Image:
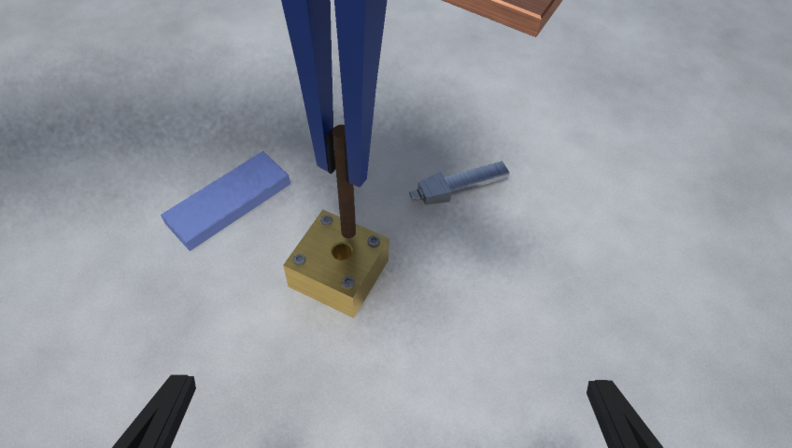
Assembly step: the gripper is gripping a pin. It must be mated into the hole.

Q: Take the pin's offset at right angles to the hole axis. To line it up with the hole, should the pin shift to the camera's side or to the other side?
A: the camera's side
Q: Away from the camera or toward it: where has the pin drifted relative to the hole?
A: Away from it
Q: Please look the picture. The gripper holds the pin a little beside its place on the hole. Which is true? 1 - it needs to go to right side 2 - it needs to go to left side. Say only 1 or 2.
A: 2
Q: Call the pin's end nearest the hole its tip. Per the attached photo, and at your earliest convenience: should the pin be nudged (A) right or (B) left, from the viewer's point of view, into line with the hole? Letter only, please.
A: B
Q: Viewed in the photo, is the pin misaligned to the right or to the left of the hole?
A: Right
